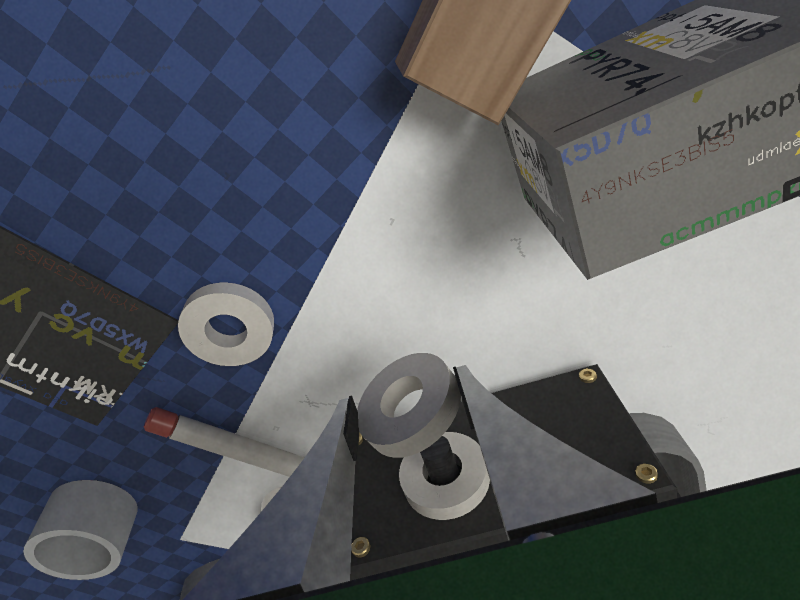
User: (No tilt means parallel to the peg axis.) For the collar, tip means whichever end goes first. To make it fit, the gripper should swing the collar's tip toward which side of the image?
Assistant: Left

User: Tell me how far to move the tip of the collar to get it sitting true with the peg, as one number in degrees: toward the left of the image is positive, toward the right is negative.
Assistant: 17°

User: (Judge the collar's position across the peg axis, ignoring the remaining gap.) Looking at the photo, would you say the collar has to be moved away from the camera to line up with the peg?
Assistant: Yes
